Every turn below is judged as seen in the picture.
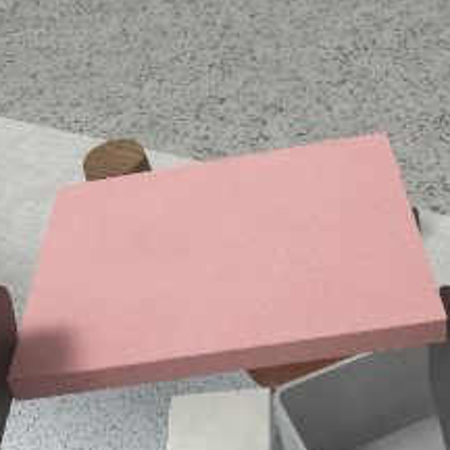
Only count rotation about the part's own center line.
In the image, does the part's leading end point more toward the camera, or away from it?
Away
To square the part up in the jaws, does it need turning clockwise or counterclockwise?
Clockwise
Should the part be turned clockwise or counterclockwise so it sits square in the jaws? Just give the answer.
Clockwise
